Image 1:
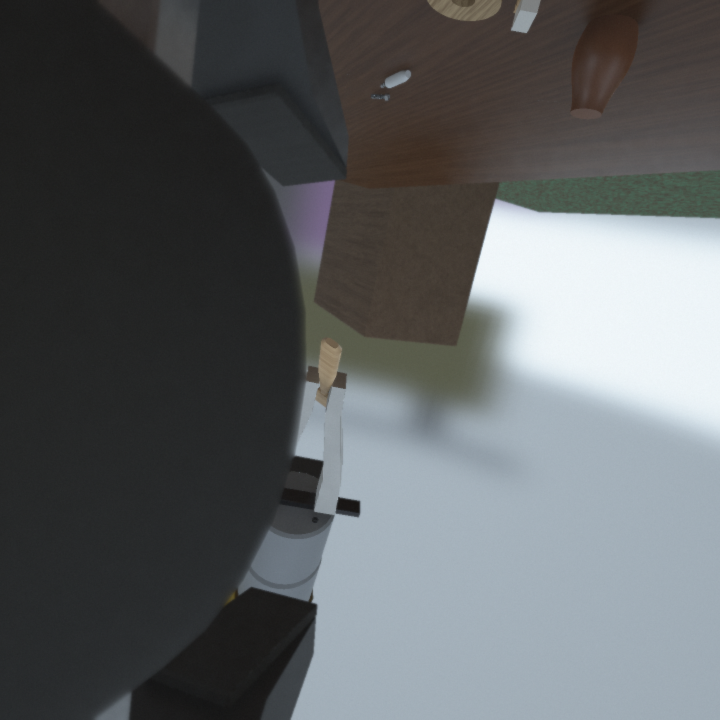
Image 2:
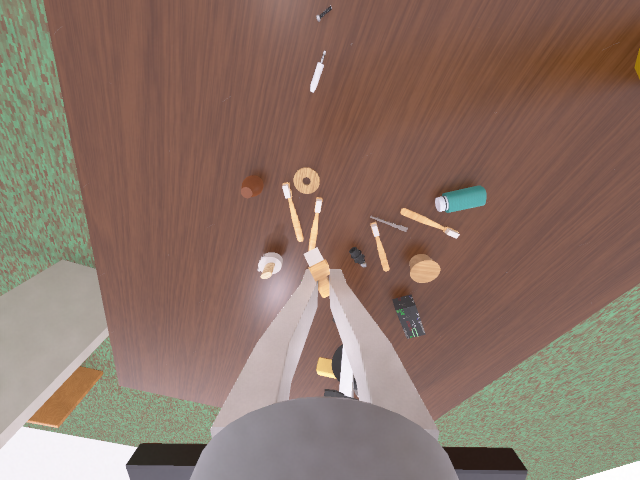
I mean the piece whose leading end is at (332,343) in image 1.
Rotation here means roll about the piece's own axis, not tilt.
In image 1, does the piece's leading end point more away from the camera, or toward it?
Toward
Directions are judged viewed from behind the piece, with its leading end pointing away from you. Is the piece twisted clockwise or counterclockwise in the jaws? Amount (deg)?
27° counterclockwise
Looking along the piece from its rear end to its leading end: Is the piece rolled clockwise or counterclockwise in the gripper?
Counterclockwise
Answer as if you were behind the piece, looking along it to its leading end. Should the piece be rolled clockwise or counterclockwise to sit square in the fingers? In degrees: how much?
27° clockwise
